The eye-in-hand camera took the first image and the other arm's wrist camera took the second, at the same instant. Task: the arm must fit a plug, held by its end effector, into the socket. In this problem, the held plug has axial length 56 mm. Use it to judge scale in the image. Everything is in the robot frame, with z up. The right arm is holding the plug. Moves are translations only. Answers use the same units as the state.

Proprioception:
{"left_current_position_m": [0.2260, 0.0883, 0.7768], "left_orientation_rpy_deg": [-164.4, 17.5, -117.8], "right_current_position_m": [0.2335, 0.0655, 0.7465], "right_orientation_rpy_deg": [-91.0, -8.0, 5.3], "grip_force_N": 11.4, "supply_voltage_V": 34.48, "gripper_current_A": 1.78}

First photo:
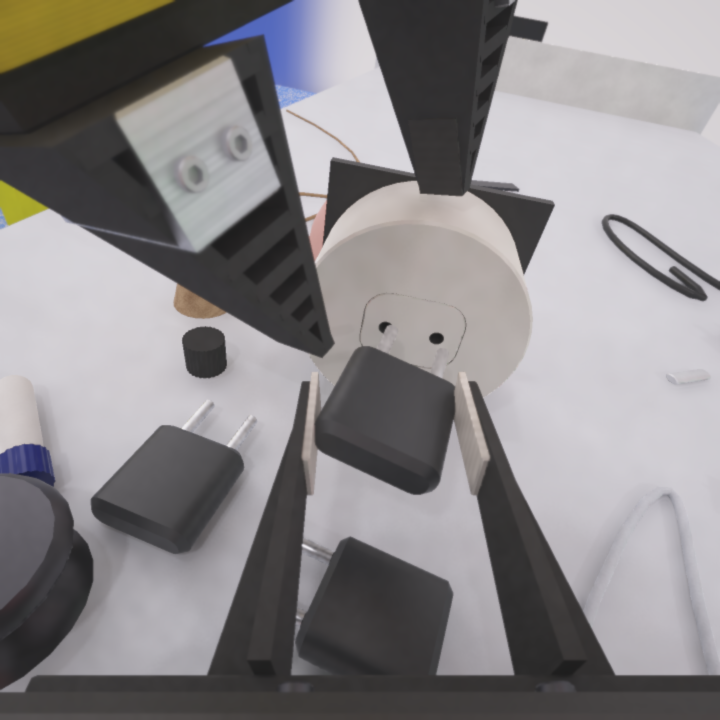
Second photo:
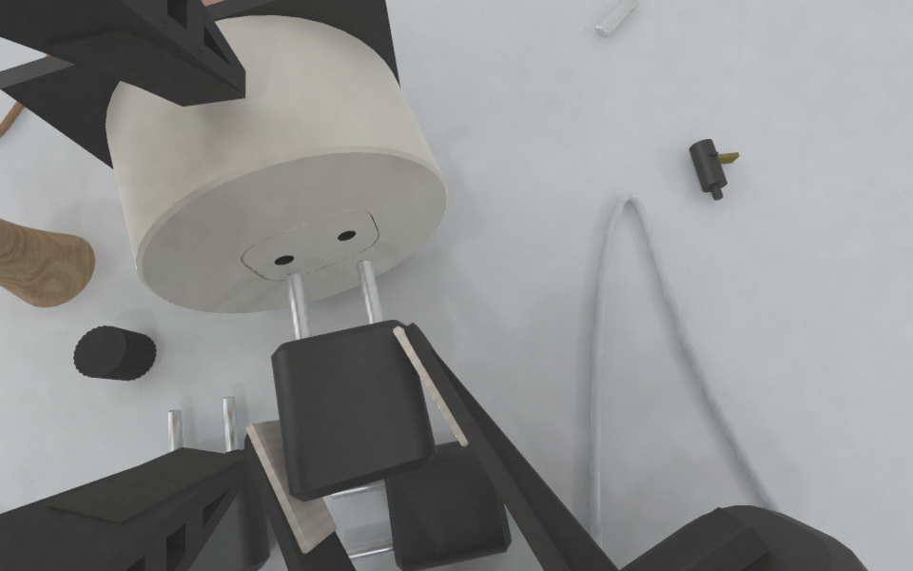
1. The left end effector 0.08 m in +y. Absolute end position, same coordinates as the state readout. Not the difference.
[0.2260, 0.1683, 0.7768]
